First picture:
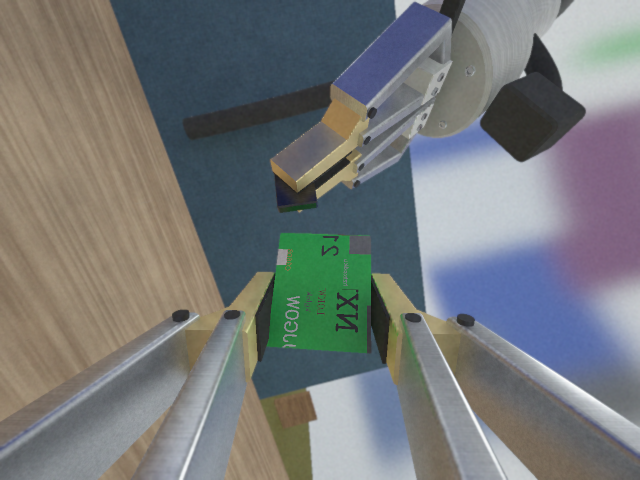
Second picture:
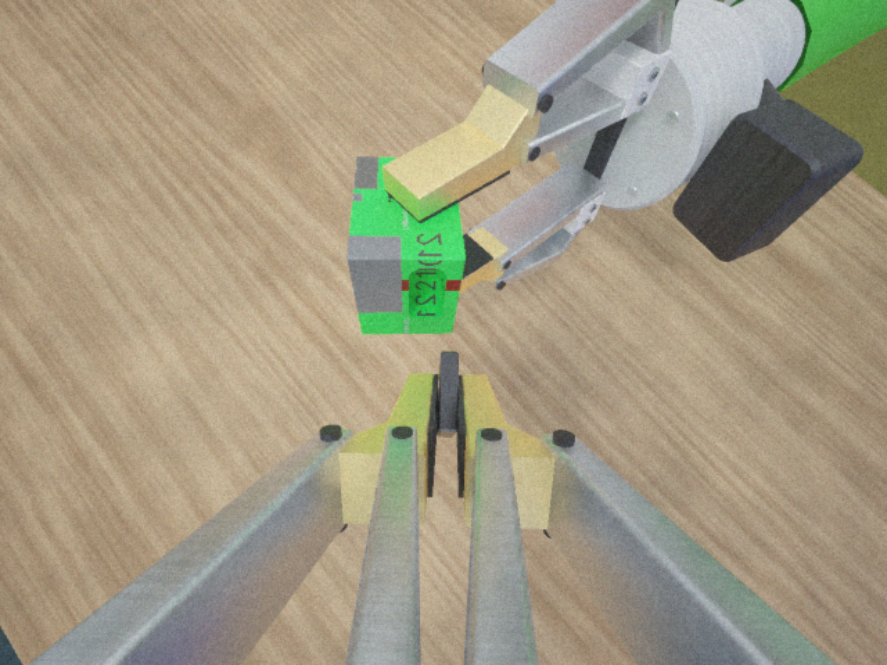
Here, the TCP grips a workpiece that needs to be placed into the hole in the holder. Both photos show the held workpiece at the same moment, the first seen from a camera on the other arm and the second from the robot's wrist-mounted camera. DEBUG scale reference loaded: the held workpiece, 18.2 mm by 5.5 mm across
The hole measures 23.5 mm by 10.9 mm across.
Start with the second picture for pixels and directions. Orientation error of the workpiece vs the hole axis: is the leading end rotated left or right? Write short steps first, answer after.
Leading end at (448, 359)
20 mm back along its center line: (446, 422)
If it were straight, that would be at (453, 418)
The difference has a component of 6.0 px left
At about 3.33 px/mm, that's 6.0 / 3.33 = 1.8 mm
Its rear end leans asin(1.8 / 20) = 5° that way, so its leading end points right
Answer: right
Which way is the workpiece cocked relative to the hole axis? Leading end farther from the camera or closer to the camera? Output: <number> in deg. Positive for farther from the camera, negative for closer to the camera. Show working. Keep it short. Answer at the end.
If it were straight, the workpiece would be seen about 62° from end-on
It's seen about 73° from end-on
Its rear end leans 73 - 62 = 11° farther from the camera, so its leading end points closer to the camera
Answer: -11
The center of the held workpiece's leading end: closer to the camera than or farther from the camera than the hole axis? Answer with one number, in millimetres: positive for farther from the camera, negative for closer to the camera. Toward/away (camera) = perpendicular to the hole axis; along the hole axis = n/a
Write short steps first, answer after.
The second picture: leading end at (448, 359), hole at (426, 296)
The first picture: leading end at (298, 208), hole at (332, 242)
Let g be the gap along the axis, d the offset away from the second picture's camera, and s the offset to the right in the second picture
s ≈ 5.4 mm
In the second picture it looks 20.7 mm out along the axis: 0.79 g + 0.62 d - 0.02 s = 20.7
In the first picture it looks -16.3 mm across the axis (right is positive): -1.0 d + 0.05 s = -16.3
Solving: g = 13.3 mm, d = 16.6 mm
Answer: 16.6
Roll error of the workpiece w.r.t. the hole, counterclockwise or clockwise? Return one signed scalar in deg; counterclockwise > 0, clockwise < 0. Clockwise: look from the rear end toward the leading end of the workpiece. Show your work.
Across its leading end, its midline runs from (441, 359) to (455, 359)
Matched to the hole, that would run from (441, 358) to (455, 359)
So it's rolled about 2° counterclockwise
Answer: 2
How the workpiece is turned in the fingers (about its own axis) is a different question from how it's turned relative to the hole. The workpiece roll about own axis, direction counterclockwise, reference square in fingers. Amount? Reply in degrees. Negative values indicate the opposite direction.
-3
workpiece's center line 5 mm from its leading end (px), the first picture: (296, 198)
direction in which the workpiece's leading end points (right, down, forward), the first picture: [0.14, 0.89, -0.43]
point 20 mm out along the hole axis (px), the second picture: (429, 353)
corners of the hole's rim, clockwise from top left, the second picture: (408, 269), (447, 270), (441, 317), (408, 318)
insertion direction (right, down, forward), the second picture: [-0.06, -0.84, 0.54]
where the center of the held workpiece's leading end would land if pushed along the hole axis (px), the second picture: (445, 324)
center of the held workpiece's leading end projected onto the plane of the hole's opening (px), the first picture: (295, 235)
